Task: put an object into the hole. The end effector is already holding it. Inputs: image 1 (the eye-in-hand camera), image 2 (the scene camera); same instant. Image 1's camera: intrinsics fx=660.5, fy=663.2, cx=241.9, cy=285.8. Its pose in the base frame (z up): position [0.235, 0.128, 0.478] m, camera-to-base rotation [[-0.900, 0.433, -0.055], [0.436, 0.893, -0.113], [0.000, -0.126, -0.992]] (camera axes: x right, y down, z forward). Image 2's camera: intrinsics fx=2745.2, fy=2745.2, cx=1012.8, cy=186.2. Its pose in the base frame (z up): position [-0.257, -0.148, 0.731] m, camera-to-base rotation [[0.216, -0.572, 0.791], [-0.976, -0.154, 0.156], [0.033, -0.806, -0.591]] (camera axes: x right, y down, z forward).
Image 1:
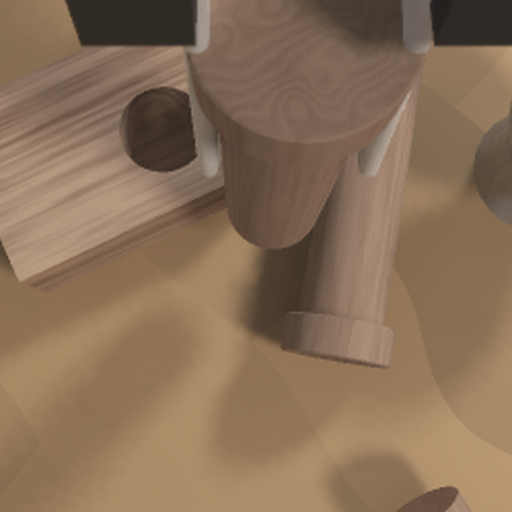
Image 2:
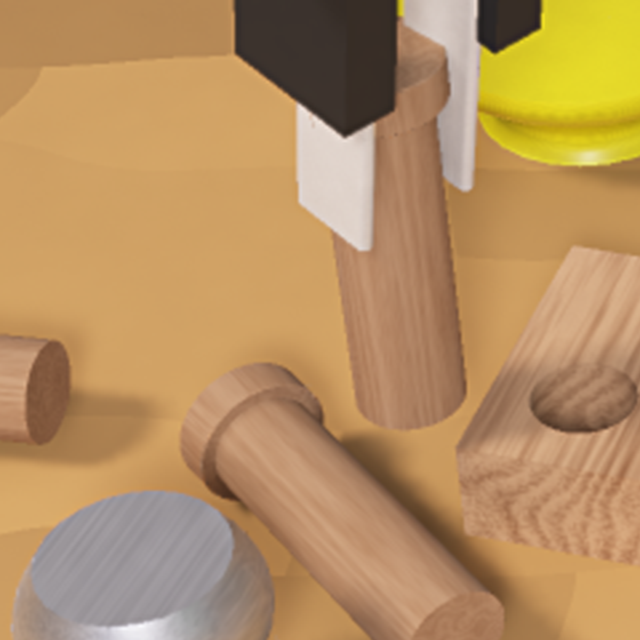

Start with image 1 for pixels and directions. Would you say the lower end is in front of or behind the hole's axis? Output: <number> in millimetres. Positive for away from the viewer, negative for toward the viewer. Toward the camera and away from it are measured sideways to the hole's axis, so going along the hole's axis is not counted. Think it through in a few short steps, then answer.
Image 1: lower end at (272, 203), hole at (163, 129)
Image 2: lower end at (411, 394), hole at (583, 397)
Let g be the gap along the axis, d the offset away from image 1's camera, and s the offset to the right in image 1
s ≈ 29.1 mm
In image 1 it looks -28.3 mm out along the axis: 0.37 g + 0.91 d - 0.18 s = -28.3
In image 2 it looks 4.6 mm out along the axis: 0.76 g - 0.43 d - 0.49 s = 4.6
Solving: g = 8.5 mm, d = -28.8 mm
Answer: -28.8

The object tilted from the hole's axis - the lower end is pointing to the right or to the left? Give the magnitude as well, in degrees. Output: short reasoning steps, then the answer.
Lower end at (272, 203)
50 mm back along its center line: (284, 142)
If it were straight, that would be at (284, 142)
The difference has a component of 0.0 px to the right
At about 4.8 px/mm, that's 0.0 / 4.8 = 0.0 mm
Its rear end leans asin(0.0 / 50) = 0° that way
Answer: 0°
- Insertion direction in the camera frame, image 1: [0.00, 0.13, 0.99]
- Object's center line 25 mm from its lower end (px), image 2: (401, 313)
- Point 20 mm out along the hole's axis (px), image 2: (578, 334)
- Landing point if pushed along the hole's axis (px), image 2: (414, 420)
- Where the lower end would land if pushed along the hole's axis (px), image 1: (271, 210)
